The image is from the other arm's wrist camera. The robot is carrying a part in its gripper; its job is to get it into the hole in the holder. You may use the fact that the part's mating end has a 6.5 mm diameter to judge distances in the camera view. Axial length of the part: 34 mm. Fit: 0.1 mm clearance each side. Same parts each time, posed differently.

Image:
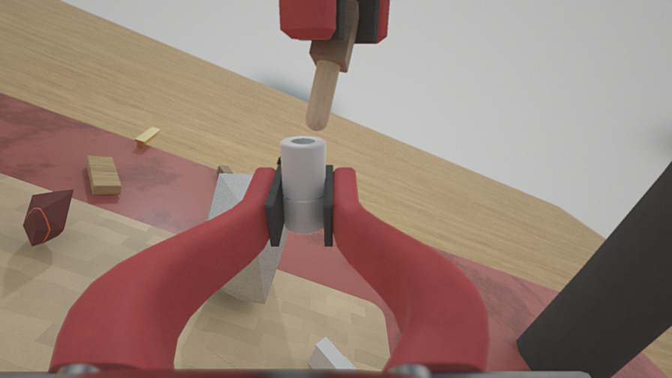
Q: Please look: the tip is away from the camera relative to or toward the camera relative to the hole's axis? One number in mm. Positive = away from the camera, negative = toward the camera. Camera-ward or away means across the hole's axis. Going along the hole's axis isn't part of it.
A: 1.5

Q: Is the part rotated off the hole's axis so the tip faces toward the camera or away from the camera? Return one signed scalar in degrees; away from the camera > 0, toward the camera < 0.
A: -17
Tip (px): (314, 130)
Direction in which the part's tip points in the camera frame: [-0.22, 0.97, 0.08]
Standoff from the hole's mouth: 2.5 mm

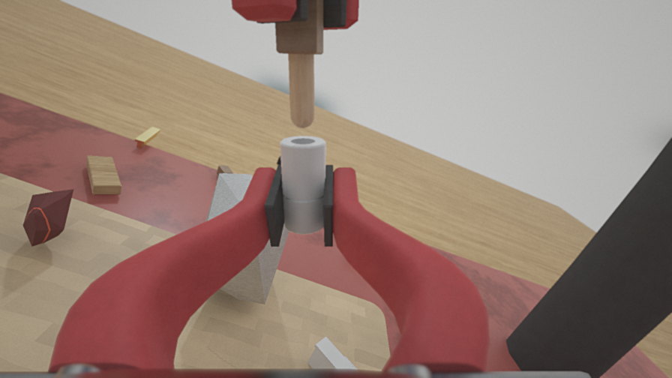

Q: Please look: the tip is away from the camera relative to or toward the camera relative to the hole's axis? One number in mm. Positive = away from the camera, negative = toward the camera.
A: 0.0

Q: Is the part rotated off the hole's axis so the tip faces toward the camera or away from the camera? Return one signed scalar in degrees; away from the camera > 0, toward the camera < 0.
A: 0
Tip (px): (302, 127)
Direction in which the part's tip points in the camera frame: [-0.02, 0.92, 0.39]
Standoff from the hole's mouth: 3.7 mm

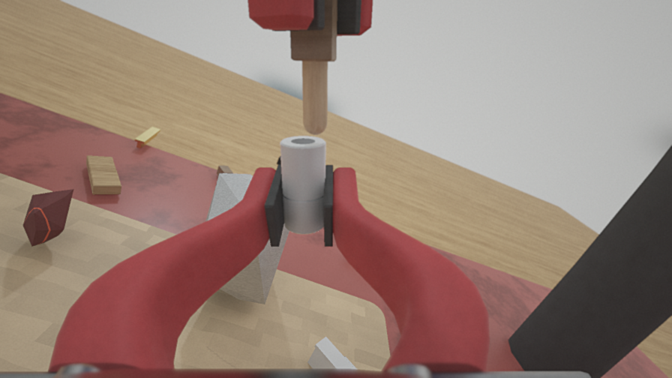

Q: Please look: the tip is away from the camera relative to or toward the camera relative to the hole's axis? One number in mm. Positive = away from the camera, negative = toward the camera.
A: -1.2

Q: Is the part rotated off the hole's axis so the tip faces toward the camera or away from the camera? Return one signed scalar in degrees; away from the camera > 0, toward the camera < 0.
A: -1
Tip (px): (315, 134)
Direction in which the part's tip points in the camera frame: [-0.02, 0.92, 0.38]
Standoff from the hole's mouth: 2.1 mm

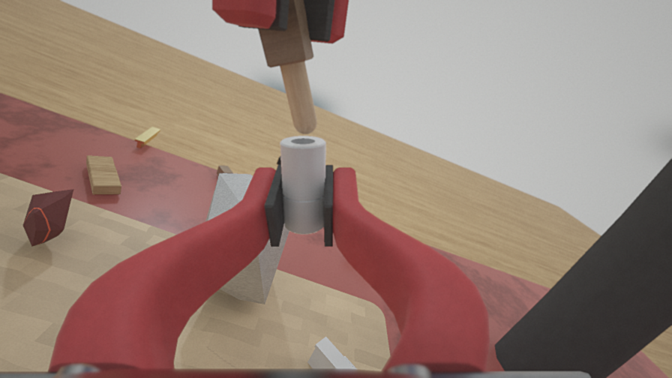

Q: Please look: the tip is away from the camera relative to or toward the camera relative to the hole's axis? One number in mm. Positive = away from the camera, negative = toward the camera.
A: 0.7

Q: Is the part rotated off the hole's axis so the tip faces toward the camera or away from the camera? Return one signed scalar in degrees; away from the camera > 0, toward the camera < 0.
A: 1
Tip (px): (307, 133)
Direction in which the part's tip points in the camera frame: [0.17, 0.89, 0.42]
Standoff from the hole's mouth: 1.9 mm

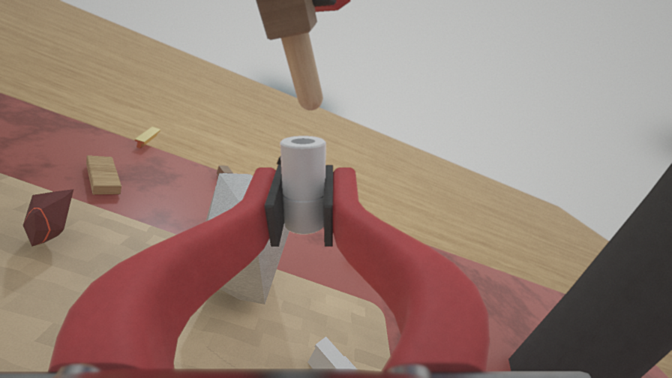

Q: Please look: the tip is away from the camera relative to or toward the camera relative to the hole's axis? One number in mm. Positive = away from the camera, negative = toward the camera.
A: -2.4

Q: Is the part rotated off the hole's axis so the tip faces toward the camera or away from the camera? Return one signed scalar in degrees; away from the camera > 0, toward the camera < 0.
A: 12
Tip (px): (313, 109)
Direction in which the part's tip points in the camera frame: [0.19, 0.79, 0.59]
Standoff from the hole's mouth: 9.0 mm
